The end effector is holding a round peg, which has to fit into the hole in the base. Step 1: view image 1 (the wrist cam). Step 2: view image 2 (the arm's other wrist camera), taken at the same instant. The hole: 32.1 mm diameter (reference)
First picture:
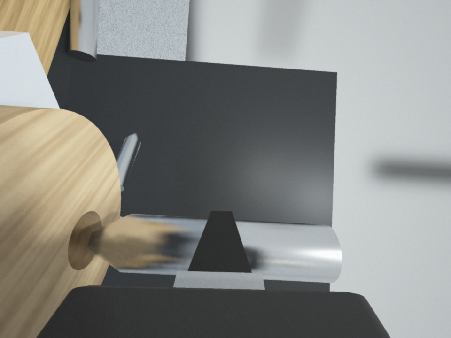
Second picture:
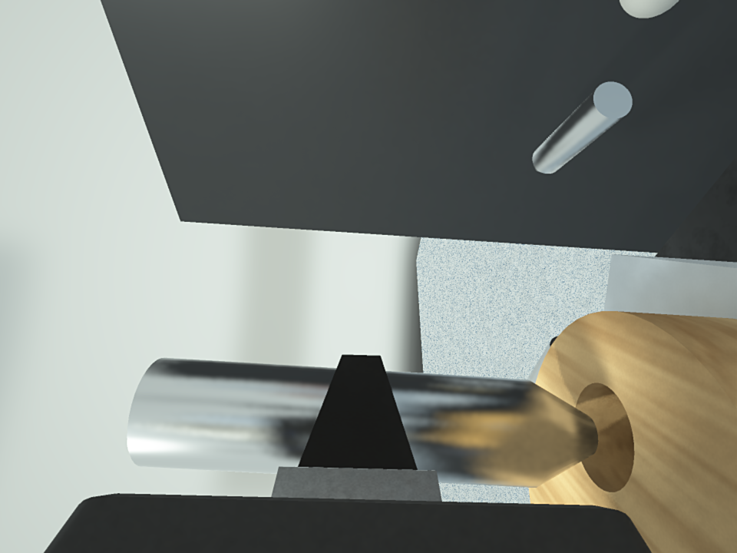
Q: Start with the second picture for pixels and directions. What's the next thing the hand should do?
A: It's lined up and straight, so push it straight in.
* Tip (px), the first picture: (94, 240)
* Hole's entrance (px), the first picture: (87, 239)
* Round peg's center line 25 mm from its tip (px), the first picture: (138, 242)
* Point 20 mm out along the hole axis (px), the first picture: (122, 241)
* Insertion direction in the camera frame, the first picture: [-1.00, -0.06, -0.03]
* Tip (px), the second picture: (587, 434)
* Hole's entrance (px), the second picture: (600, 435)
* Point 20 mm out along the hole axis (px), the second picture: (537, 431)
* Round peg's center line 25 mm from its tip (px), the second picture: (508, 430)
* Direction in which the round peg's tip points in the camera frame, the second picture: [1.00, 0.06, 0.02]
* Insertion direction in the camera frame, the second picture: [1.00, 0.06, 0.02]
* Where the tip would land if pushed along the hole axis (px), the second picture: (600, 435)
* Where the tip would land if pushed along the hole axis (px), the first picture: (86, 239)
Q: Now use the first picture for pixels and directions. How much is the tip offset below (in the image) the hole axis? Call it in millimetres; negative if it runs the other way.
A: 0.1
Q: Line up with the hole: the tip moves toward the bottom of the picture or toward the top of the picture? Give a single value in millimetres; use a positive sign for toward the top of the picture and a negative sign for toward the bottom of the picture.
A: 0.1
